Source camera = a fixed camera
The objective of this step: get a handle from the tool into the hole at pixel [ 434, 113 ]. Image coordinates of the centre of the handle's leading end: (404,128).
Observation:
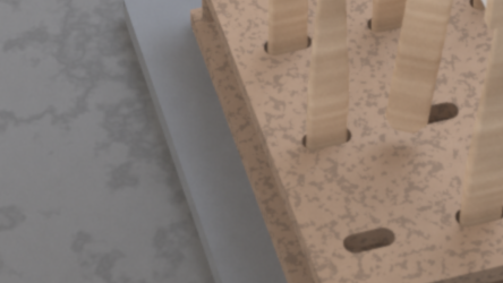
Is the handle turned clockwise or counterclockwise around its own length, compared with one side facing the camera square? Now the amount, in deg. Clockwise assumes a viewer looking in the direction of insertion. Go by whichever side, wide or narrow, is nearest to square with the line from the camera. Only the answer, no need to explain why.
0°

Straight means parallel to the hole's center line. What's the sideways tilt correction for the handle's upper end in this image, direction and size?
Left, 5°

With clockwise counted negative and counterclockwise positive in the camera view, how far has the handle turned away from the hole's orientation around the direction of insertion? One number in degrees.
-28°

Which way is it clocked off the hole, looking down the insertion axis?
Clockwise

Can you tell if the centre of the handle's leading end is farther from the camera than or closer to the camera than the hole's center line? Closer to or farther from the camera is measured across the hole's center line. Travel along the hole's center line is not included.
closer

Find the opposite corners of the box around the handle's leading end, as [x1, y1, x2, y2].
[391, 123, 417, 133]

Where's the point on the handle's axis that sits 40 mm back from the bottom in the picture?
(423,31)

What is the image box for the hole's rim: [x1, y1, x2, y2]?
[409, 102, 458, 125]

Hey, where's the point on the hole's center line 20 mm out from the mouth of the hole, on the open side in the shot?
(438,70)

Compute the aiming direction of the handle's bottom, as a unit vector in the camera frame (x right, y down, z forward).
[-0.05, 0.69, 0.73]

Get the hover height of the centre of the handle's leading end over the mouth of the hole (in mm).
6.2 mm

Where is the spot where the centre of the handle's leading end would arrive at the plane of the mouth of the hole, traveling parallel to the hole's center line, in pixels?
(403,141)

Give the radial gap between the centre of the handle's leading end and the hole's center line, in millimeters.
15.1 mm
